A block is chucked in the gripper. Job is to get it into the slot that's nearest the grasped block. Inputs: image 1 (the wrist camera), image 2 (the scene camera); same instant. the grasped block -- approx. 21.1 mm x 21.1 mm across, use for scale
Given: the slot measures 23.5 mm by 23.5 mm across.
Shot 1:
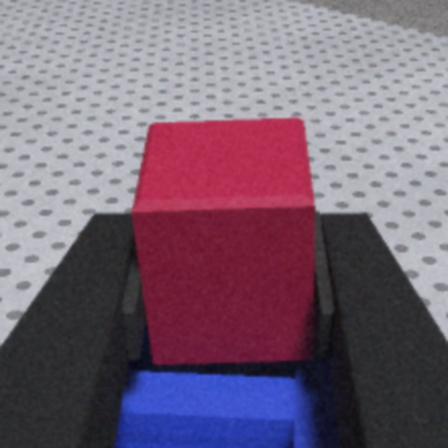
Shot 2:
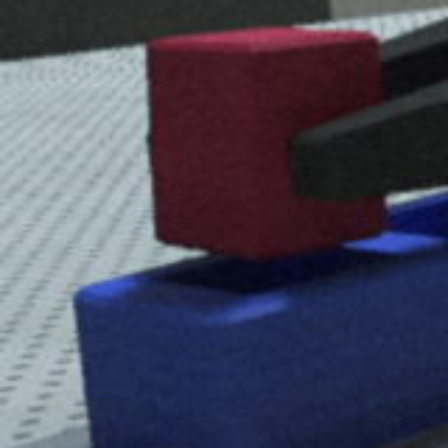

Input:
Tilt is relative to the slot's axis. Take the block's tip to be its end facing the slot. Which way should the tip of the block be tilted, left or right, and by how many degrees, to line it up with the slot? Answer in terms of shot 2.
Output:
Right, 4.4 degrees
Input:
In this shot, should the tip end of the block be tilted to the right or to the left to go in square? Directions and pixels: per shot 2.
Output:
It should be tilted to the right.
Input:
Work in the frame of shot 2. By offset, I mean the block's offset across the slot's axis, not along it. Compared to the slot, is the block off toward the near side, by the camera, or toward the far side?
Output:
Toward the far side, 3.2 mm.
